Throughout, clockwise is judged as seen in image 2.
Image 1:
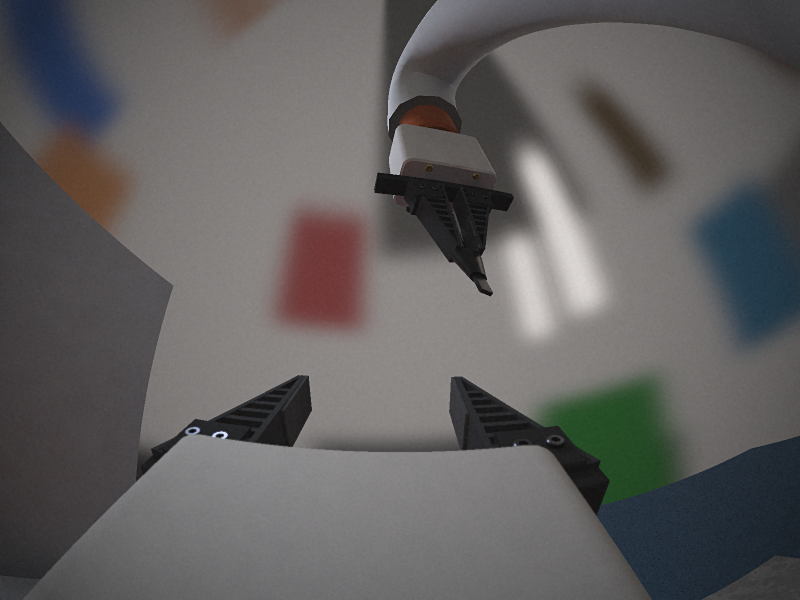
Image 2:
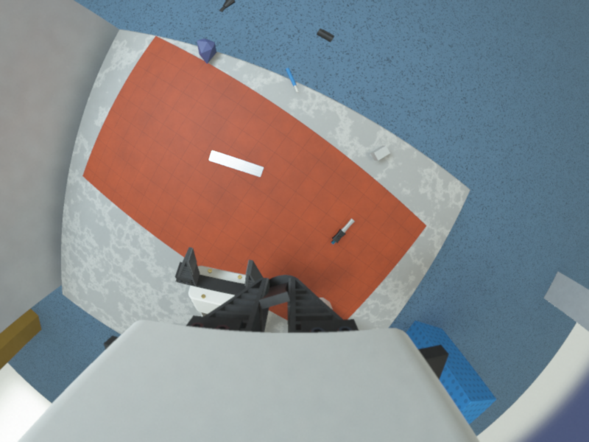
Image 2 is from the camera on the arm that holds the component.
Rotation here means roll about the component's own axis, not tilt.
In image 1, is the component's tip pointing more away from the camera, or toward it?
toward

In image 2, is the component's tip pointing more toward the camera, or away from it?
away

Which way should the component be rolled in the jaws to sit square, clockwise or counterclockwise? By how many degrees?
18 degrees clockwise
